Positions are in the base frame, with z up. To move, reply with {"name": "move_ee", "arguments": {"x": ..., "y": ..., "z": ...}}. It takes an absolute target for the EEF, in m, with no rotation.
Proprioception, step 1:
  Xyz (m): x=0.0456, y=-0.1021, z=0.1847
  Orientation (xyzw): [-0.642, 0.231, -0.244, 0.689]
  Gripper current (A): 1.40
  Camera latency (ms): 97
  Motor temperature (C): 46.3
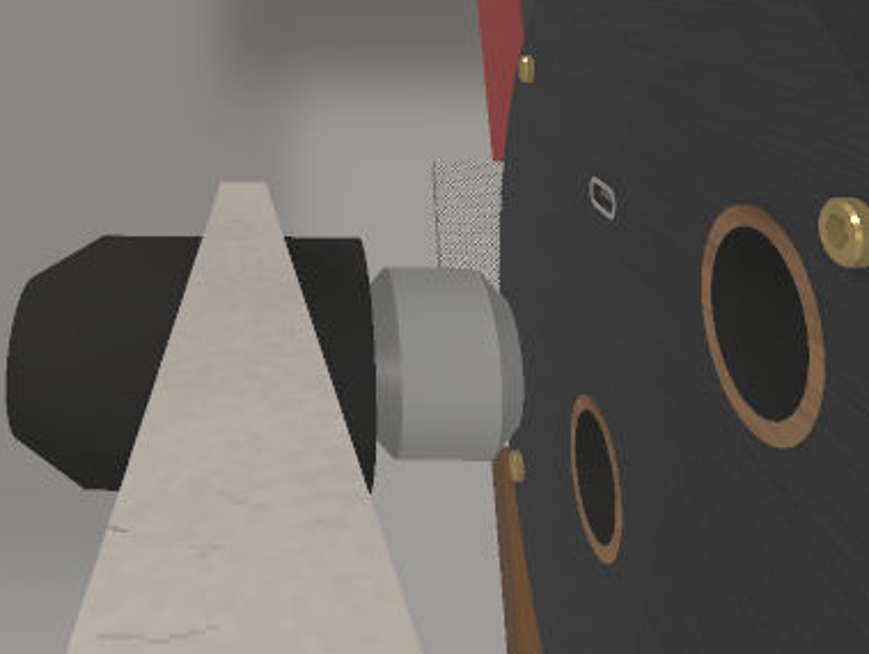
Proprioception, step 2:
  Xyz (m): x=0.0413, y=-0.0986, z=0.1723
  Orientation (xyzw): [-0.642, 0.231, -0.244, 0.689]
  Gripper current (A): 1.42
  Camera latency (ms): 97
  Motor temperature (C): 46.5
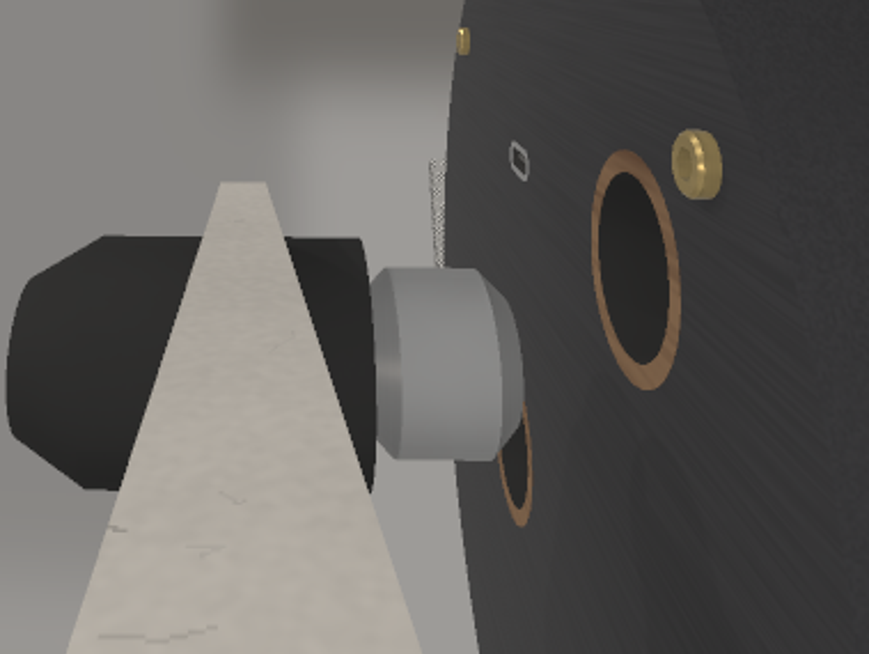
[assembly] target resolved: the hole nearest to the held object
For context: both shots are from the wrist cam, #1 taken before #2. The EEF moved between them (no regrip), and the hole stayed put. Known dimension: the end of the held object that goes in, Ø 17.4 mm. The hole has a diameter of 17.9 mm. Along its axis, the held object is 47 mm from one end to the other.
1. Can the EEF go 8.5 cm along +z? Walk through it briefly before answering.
Now at x=0.0413, y=-0.0986, z=0.1723
Move by x=0.0000, y=0.0000, z=0.0850
x: 0.0413 + 0.0000 = 0.0413
y: -0.0986 + 0.0000 = -0.0986
z: 0.1723 + 0.0850 = 0.2573
Final answer: {"name": "move_ee", "arguments": {"x": 0.0413, "y": -0.0986, "z": 0.2573}}
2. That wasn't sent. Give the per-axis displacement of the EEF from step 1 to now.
x=-0.0043, y=0.0035, z=-0.0124
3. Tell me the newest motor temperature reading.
46.5 C
